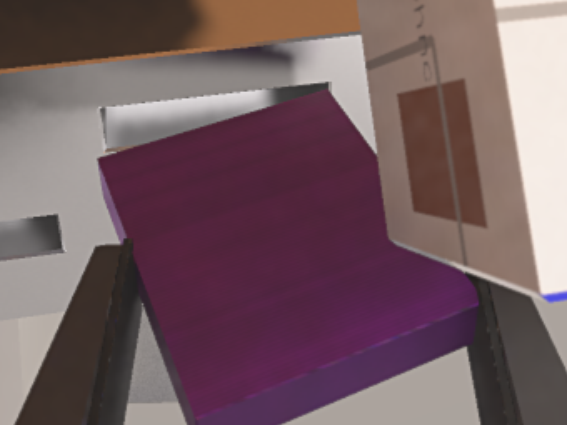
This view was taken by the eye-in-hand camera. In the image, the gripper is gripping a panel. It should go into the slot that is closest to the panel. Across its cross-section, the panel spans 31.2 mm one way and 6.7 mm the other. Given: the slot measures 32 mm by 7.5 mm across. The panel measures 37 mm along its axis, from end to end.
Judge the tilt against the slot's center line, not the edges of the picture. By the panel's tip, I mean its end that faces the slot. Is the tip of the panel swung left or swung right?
It's swung left.
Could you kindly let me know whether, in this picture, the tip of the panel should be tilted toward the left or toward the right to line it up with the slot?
The tip should be tilted toward the right.
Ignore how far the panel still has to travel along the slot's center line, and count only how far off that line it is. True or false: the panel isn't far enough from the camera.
True
